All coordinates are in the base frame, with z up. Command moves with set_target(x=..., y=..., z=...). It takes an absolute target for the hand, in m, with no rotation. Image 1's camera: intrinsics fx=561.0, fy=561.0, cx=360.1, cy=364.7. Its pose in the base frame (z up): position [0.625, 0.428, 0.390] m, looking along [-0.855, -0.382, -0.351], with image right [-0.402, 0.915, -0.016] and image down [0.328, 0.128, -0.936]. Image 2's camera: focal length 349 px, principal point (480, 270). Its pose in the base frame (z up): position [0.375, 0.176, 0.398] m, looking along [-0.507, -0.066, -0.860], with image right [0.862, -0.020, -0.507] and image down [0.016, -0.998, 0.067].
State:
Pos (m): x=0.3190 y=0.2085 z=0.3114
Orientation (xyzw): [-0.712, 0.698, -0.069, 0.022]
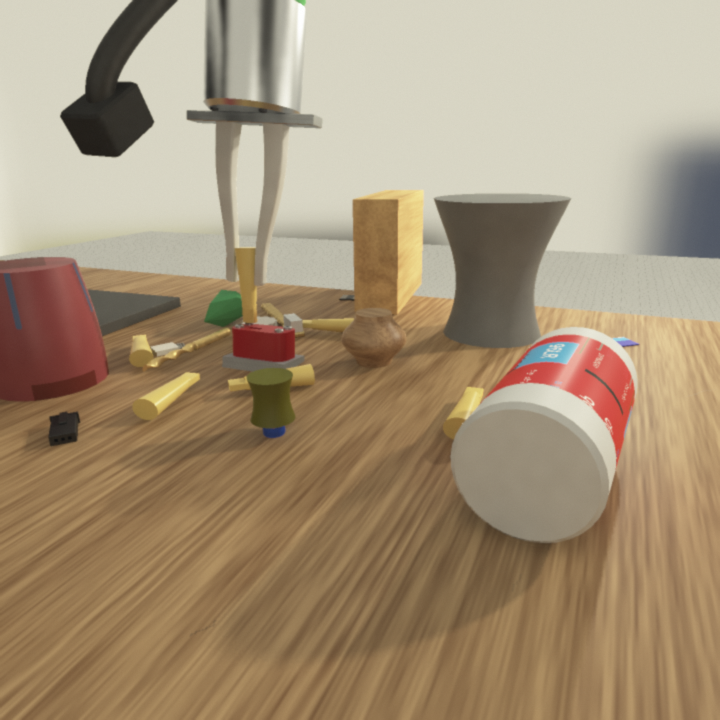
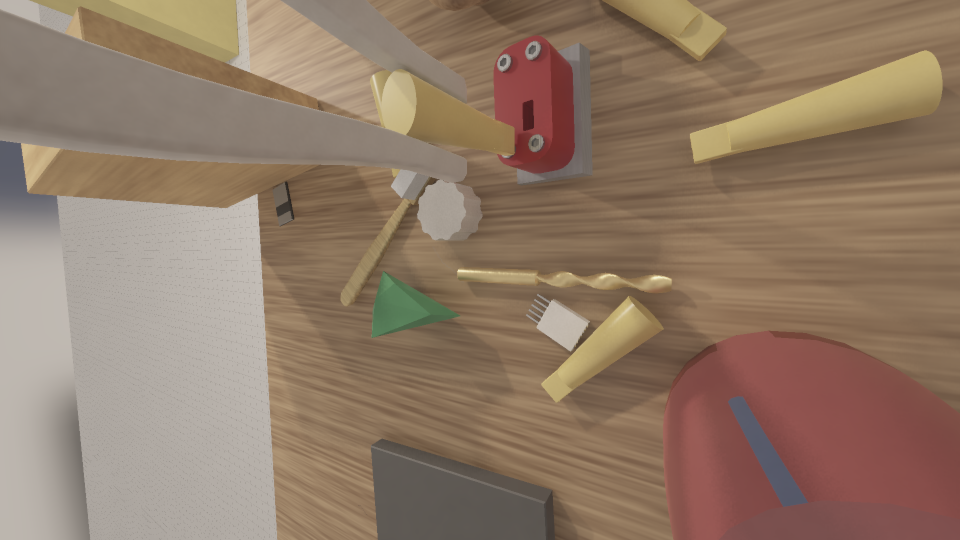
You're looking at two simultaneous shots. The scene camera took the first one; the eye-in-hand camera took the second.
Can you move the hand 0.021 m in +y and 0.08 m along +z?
set_target(x=0.3190, y=0.2295, z=0.3914)
